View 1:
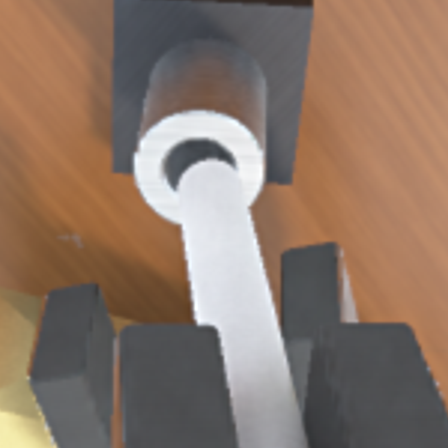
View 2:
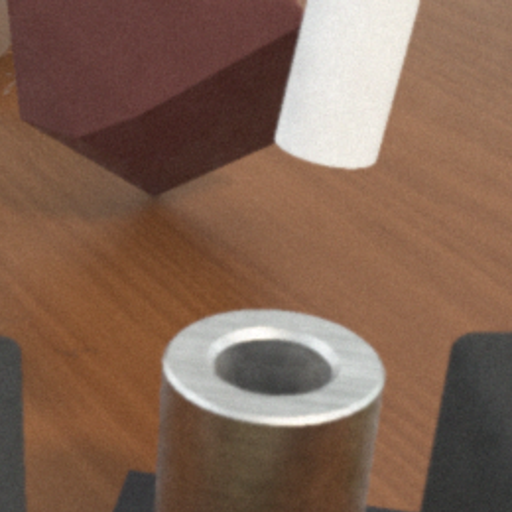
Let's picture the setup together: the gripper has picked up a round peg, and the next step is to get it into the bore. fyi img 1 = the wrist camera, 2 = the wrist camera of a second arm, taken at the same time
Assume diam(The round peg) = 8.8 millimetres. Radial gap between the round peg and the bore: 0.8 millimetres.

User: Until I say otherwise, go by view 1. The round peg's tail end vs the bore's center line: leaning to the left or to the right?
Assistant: right
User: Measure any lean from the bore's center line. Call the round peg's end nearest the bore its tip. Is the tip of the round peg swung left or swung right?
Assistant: It's swung left.
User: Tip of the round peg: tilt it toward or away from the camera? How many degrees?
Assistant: Toward, 6°
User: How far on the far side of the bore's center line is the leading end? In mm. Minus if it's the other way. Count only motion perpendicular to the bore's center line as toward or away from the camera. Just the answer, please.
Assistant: -7.4
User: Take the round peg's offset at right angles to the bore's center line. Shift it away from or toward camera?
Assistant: Away
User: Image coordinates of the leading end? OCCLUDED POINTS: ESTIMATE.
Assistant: [210, 190]
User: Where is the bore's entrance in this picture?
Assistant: [198, 172]
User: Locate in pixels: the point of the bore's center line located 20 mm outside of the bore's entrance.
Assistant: [191, 247]
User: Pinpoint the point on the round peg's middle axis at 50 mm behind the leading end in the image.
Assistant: [253, 406]
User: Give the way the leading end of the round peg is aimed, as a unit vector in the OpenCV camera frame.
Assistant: [-0.03, -0.60, 0.80]
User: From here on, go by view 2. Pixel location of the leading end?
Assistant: [325, 148]
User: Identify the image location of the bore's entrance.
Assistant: [273, 360]
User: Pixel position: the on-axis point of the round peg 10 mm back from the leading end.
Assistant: [354, 33]
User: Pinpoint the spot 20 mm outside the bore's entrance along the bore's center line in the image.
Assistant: [294, 148]
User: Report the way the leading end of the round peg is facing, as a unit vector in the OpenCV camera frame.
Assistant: [-0.15, 0.84, 0.52]
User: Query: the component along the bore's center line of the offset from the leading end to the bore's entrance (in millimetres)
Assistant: 17.2 mm
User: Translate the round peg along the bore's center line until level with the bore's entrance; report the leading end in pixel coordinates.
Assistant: [305, 324]
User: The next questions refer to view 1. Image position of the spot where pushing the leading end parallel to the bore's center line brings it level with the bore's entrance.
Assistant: [215, 128]
